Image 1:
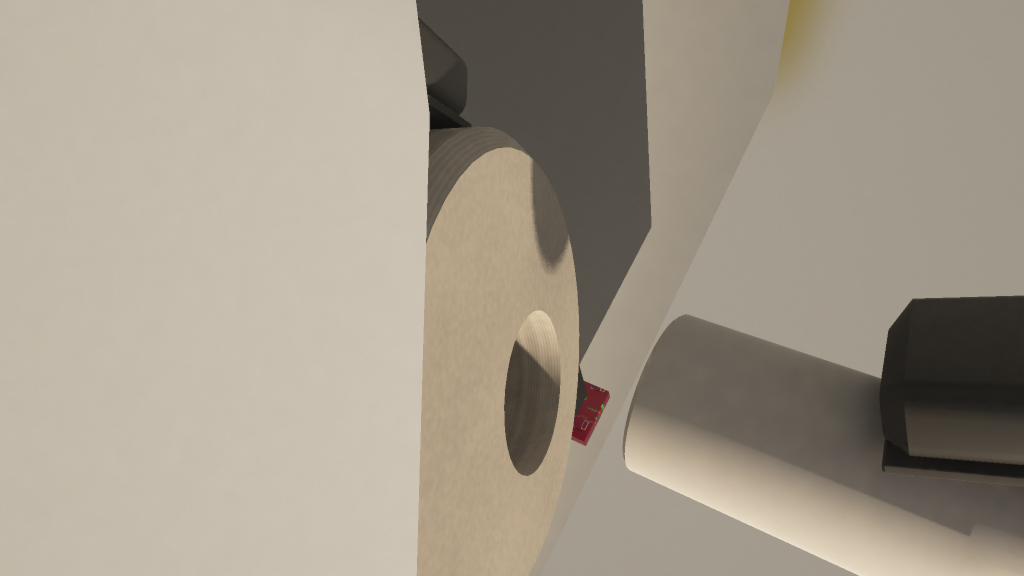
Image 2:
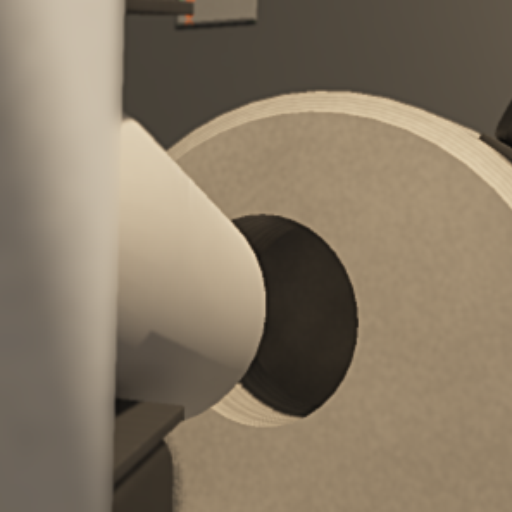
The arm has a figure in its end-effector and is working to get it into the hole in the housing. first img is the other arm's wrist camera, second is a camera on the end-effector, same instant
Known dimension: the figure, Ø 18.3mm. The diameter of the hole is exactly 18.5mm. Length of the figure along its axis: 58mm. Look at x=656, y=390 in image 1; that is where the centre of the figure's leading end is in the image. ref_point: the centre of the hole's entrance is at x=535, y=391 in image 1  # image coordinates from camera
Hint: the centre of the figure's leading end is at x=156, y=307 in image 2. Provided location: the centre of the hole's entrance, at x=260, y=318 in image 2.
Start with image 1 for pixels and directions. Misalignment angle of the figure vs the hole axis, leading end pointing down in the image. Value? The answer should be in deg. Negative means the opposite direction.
-16
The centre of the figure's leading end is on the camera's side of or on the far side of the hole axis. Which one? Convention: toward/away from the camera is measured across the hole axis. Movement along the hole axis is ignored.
Far side
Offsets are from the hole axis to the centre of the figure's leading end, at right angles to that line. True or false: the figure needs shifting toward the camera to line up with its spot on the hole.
True
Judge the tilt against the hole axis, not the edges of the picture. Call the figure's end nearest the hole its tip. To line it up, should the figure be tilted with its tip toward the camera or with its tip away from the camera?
Tilt it 4° with its tip toward the camera.
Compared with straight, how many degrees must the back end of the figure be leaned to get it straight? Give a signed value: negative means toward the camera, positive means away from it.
+4°
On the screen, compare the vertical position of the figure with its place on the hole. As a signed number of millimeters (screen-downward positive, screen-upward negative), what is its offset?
-1 mm
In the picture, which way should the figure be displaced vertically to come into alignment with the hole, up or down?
Down
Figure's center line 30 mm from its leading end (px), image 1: x=964, y=511
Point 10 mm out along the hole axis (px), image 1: x=622, y=400
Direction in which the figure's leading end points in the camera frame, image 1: [-0.84, -0.30, 0.46]
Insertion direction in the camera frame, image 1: [-0.93, -0.03, 0.37]
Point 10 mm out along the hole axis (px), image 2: x=211, y=323
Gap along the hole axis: 13 mm
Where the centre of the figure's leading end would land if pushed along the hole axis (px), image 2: x=224, y=303
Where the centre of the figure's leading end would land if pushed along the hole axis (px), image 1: x=546, y=380
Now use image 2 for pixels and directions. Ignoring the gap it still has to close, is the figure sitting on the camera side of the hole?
No
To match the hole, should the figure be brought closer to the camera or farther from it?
Closer
